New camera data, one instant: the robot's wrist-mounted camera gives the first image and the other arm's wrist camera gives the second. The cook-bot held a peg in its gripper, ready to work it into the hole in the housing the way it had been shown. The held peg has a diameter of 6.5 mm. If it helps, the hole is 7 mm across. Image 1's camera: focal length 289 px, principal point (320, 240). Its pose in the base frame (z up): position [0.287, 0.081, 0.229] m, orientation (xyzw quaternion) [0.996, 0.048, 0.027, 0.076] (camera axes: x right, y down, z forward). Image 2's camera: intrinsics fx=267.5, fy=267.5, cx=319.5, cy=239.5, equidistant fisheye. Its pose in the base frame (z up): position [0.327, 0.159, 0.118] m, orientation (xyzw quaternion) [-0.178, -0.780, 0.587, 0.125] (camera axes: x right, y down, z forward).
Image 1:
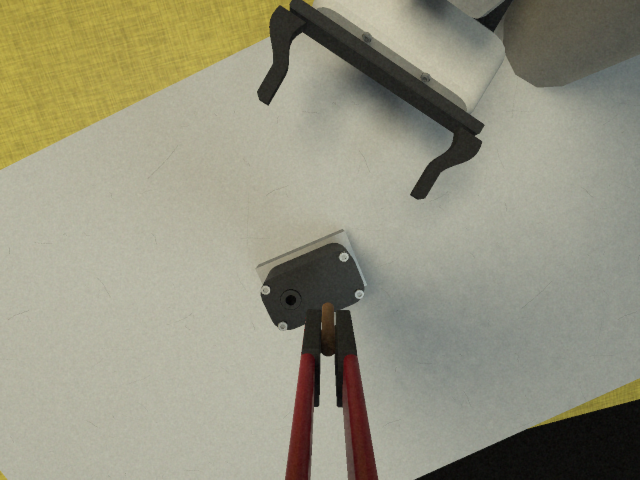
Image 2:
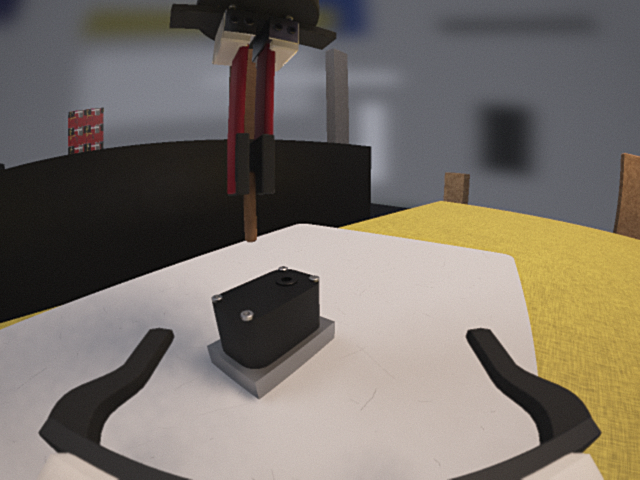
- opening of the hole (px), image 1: (290, 300)
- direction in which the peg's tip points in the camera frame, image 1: [0.03, -0.28, 0.96]
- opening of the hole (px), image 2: (286, 279)
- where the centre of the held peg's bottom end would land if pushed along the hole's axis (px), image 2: (256, 291)

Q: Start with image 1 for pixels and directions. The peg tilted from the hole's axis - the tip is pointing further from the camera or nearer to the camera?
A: nearer

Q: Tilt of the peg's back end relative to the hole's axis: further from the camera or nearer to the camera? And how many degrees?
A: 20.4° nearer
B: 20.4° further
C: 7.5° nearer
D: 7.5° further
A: D
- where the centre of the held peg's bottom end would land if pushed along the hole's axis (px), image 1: (324, 289)
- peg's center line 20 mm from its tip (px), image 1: (328, 327)
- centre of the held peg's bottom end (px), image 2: (251, 241)

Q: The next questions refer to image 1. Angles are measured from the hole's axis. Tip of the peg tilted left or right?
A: Right

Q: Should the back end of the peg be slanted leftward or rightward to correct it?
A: It should be slanted rightward.

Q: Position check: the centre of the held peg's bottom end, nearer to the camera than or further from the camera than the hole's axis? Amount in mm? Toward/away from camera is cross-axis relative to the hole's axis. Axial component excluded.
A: 6.7 mm nearer

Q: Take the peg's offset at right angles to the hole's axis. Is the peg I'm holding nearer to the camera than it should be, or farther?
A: It's nearer than it should be.
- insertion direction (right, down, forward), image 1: [-0.05, -0.15, 0.99]
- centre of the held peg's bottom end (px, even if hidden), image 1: (328, 306)

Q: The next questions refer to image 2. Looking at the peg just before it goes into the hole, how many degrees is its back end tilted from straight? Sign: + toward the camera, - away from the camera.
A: -8.5°

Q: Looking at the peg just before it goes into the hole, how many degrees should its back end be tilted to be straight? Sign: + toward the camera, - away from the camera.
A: +8.5°
